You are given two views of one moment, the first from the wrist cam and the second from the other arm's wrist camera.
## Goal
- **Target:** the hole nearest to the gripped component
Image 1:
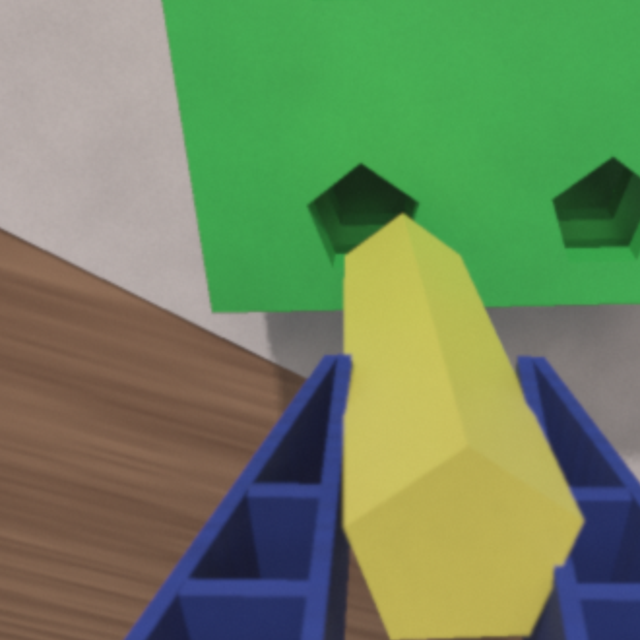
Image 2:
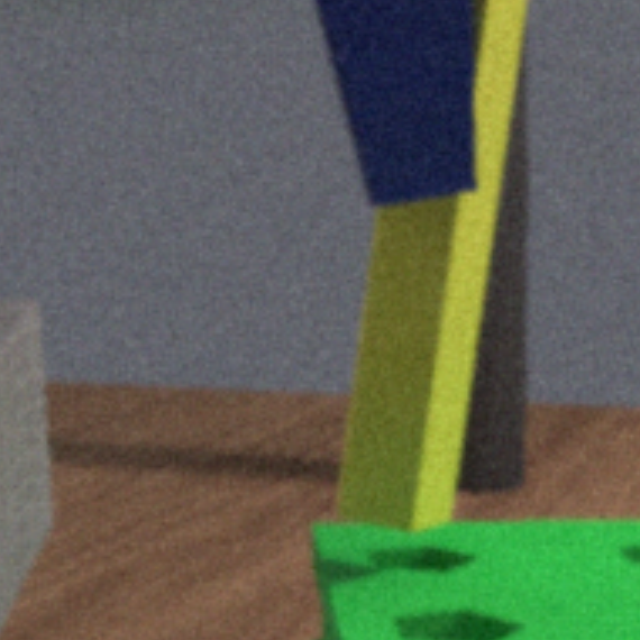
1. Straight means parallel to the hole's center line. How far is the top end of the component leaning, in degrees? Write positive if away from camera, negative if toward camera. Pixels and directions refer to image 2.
-3°

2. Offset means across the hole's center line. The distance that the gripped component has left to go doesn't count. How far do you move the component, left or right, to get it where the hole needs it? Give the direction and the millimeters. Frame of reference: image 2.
5.9 mm right

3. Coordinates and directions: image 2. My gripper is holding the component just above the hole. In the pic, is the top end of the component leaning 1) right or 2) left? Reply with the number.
1

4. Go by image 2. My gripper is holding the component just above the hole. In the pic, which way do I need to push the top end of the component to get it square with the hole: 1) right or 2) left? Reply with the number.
2

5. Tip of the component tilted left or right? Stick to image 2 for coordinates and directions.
Left

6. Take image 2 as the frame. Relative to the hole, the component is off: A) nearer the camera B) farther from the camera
A

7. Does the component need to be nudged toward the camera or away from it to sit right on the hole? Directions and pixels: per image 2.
Away from it

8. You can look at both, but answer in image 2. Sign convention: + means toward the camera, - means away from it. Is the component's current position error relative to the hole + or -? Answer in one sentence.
The error is +.
